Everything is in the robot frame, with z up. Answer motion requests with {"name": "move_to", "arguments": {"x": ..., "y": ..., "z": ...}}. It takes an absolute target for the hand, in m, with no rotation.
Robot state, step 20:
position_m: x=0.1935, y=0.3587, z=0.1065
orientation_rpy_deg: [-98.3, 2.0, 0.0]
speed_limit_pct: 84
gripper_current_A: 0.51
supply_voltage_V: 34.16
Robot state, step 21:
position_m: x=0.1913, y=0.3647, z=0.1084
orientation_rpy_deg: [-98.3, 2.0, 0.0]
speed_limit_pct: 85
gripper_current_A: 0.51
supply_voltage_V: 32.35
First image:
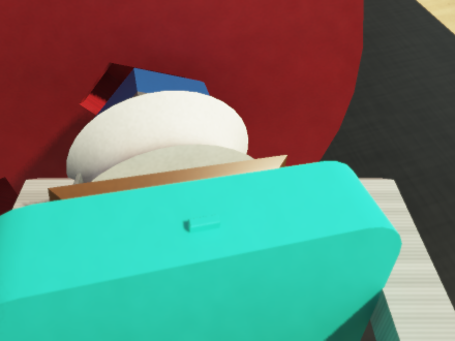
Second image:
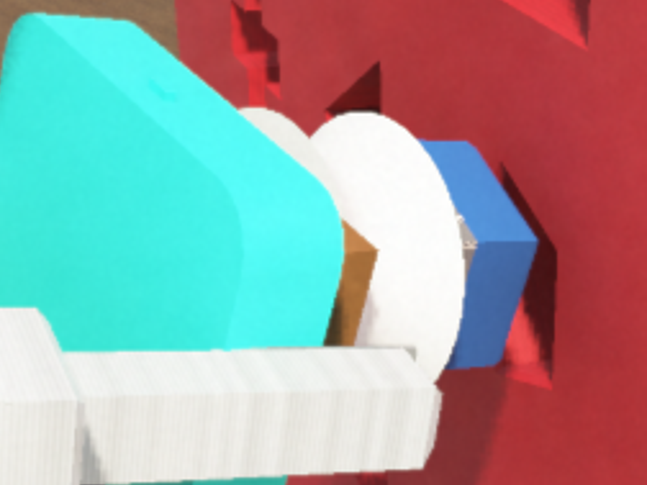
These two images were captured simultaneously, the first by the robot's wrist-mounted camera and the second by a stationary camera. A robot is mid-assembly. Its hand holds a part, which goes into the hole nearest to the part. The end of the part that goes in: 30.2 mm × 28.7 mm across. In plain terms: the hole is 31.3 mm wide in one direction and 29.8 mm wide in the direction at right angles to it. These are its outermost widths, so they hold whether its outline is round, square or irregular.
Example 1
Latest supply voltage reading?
32.35 V
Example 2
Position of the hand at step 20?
x=0.1935, y=0.3587, z=0.1065
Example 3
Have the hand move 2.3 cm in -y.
{"name": "move_to", "arguments": {"x": 0.1913, "y": 0.3417, "z": 0.1084}}
